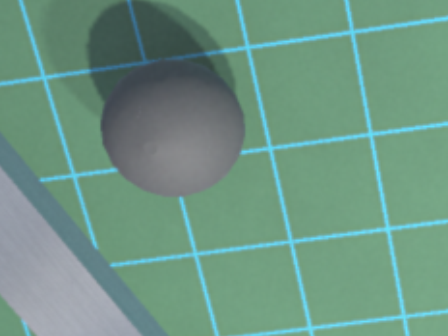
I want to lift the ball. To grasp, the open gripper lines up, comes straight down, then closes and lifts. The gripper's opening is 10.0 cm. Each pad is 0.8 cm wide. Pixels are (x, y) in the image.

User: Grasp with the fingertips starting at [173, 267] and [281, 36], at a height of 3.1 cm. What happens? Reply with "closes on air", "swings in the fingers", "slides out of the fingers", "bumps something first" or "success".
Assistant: slides out of the fingers
